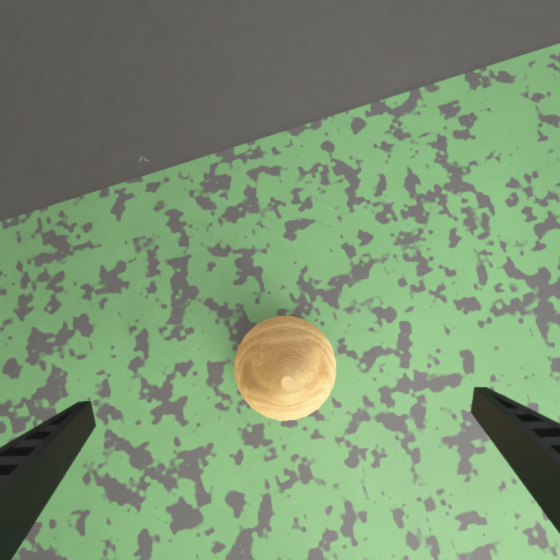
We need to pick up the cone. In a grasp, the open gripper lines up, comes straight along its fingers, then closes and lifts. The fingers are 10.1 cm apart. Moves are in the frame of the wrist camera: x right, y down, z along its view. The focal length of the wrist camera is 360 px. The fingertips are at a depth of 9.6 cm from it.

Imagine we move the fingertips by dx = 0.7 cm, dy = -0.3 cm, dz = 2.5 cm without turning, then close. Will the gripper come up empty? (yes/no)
no

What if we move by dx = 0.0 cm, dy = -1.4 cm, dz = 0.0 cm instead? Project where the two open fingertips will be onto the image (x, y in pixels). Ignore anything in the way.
(93, 359) and (472, 345)

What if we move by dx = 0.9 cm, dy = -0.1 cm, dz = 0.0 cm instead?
(126, 411) and (505, 397)

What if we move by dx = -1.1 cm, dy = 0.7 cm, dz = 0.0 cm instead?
(52, 438) and (431, 425)

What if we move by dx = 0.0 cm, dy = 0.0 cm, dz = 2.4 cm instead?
(130, 386) and (434, 376)

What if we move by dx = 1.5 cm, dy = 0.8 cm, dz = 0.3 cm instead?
(154, 438) and (522, 424)

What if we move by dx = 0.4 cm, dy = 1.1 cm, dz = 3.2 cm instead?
(152, 411) and (436, 401)
